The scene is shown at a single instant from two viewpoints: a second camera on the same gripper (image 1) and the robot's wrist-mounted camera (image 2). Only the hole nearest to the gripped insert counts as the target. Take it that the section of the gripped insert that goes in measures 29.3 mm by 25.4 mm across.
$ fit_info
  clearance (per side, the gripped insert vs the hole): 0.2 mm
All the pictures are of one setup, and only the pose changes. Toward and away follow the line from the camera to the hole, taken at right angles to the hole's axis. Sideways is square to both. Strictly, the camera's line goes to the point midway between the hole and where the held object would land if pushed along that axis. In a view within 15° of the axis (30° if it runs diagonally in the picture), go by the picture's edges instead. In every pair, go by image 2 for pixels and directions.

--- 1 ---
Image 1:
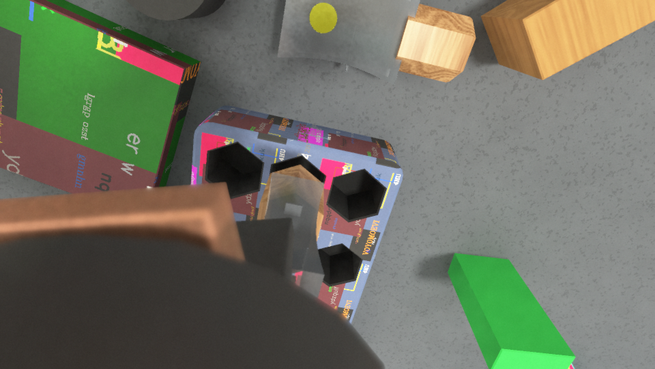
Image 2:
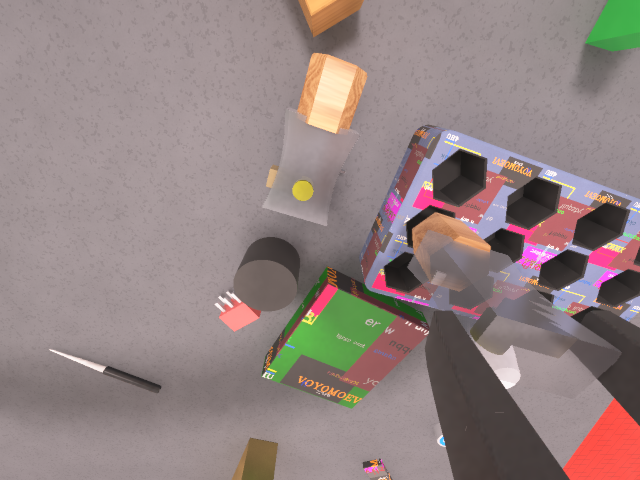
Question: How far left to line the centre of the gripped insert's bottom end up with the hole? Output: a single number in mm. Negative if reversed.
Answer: 0
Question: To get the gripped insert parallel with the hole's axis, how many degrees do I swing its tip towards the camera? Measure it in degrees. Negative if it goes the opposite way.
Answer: +2
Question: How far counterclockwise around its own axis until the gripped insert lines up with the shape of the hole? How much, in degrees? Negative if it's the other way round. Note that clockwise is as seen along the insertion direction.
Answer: 0
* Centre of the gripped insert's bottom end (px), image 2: (435, 236)
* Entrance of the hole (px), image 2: (430, 230)

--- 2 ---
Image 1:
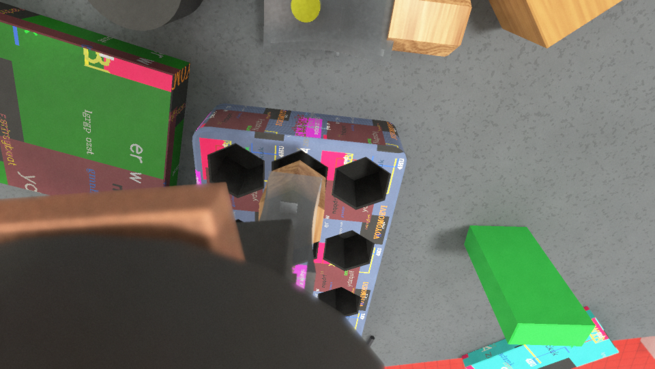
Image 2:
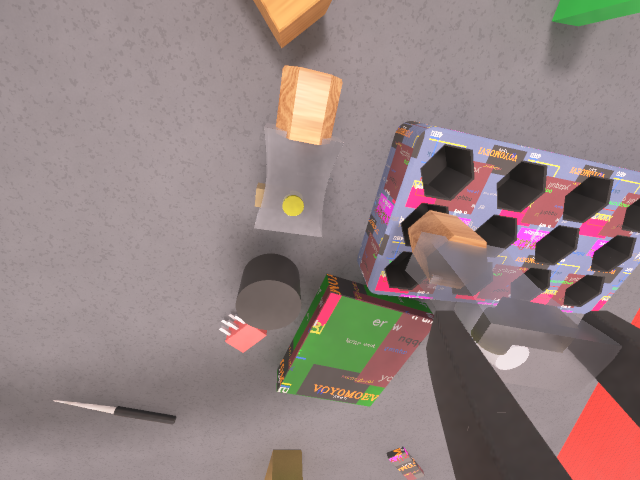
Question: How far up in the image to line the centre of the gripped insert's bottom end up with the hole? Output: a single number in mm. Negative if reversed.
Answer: 0
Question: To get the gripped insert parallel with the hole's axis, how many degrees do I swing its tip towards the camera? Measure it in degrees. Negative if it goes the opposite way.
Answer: +5
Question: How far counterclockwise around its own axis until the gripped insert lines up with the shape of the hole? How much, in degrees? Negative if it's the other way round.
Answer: +1
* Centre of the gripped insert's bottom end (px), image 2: (432, 233)
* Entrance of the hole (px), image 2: (426, 226)
